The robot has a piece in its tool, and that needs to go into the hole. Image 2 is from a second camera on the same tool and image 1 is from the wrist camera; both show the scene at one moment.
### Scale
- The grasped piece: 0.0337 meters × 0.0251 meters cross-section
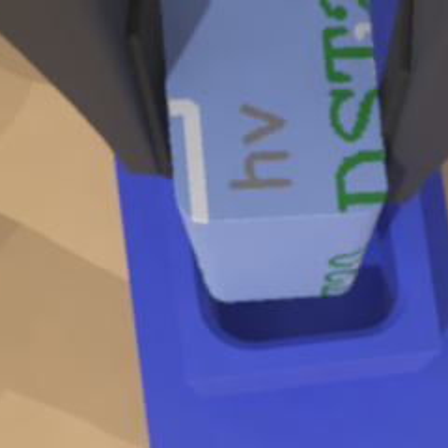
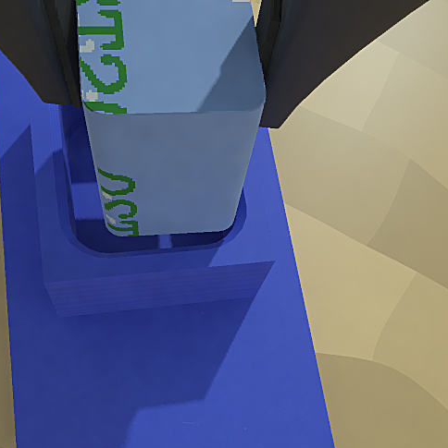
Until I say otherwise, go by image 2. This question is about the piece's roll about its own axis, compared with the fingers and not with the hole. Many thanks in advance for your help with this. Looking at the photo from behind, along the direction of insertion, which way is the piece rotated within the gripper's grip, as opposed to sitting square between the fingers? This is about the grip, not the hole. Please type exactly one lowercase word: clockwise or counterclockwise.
counterclockwise
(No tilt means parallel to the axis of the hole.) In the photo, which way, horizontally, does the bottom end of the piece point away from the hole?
Right
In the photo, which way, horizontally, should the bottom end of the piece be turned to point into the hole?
Left
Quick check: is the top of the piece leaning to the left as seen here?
Yes.
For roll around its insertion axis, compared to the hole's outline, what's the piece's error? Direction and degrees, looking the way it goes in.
Clockwise 2.5°
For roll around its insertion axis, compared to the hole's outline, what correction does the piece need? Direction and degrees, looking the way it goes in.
Counterclockwise 2.5°
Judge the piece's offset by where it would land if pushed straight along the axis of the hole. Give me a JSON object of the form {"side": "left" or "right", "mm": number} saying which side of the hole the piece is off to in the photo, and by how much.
{"side": "right", "mm": 3.6}
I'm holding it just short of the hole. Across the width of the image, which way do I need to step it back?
To the left.
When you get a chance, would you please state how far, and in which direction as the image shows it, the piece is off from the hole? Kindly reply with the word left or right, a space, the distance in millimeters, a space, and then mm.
right 3.6 mm
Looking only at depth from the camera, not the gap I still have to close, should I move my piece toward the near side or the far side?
Toward the far side.
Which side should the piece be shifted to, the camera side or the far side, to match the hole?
The far side, 1.9 mm.
